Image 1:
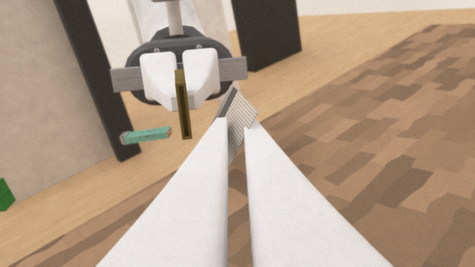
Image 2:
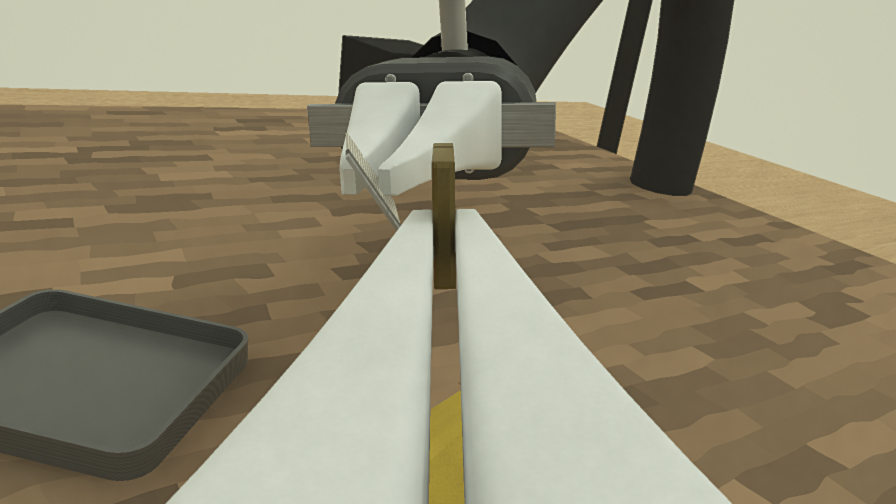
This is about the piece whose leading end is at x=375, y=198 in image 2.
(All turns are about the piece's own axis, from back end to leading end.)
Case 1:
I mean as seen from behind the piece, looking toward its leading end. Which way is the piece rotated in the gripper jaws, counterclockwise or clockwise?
clockwise
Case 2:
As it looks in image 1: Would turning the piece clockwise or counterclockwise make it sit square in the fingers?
counterclockwise
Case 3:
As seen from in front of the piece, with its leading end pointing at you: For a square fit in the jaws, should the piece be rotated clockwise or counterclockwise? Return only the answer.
clockwise
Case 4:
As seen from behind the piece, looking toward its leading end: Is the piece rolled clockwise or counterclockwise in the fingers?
clockwise
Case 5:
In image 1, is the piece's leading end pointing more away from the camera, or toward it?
away
